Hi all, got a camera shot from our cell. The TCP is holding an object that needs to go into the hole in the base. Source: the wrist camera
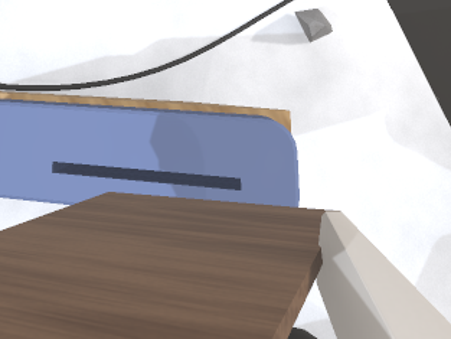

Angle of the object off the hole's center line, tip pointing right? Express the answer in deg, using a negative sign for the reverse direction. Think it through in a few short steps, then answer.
Tip at (214, 205)
50 mm back along its center line: (117, 266)
If it were straight, that would be at (203, 267)
The difference has a component of 87.8 px left
At about 6.66 px/mm, that's 87.8 / 6.66 = 13.2 mm
Its tail end leans asin(13.2 / 50) = 15° that way, so its tip points right
Final answer: 15
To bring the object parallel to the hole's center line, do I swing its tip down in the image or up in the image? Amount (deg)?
Down, 1°
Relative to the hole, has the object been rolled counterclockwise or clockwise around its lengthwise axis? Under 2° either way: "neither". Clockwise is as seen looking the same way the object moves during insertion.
Counterclockwise
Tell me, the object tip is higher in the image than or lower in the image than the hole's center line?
Lower
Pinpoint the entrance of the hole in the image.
(142, 175)
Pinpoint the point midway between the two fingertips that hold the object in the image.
(110, 243)
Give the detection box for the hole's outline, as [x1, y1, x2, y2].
[51, 161, 241, 190]
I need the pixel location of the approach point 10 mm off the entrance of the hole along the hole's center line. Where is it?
(137, 180)
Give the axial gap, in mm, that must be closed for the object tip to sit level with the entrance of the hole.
Hard to tell from nearly end-on: about 15 to 34 mm. A side view would settle it.
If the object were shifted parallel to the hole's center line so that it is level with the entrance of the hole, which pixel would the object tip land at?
(217, 186)
